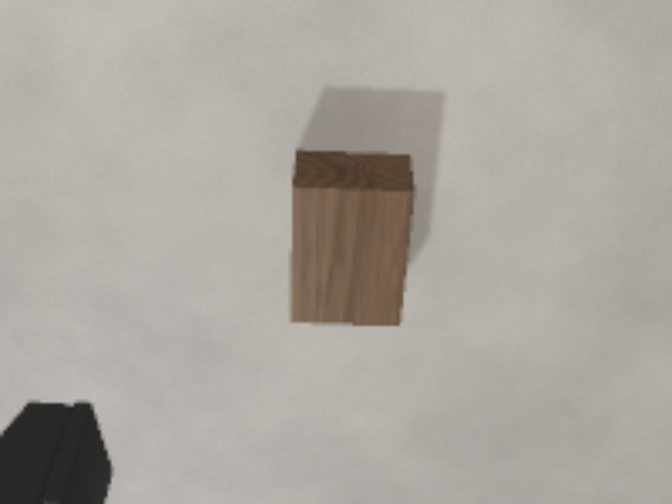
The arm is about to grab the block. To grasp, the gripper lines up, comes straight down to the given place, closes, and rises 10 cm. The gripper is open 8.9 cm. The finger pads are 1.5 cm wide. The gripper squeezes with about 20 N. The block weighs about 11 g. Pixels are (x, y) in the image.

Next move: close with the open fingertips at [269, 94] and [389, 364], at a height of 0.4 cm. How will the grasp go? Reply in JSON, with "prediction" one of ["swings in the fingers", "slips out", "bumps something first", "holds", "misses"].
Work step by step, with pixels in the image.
Way in: clear.
The fingers overlap it by 1.2 cm from their tips.
Width at the pads: 4.5 cm
Once gripped, the pads press on it about 10° from head-on.
Weight: about 11 g
Center of mass: [349, 240], 0.5 cm horizontally from the middle of where it's gripped
The pads can hold that.
Answer: {"prediction": "holds"}
